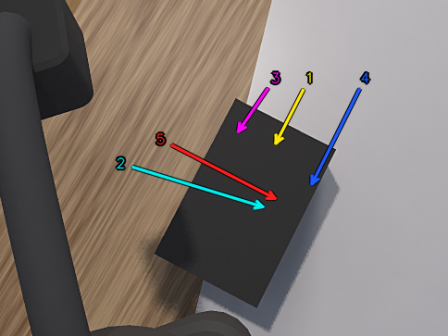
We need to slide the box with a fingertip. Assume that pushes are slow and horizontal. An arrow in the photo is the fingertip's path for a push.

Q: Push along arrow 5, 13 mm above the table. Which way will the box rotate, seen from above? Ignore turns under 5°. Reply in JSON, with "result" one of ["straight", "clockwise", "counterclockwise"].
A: {"result": "clockwise"}
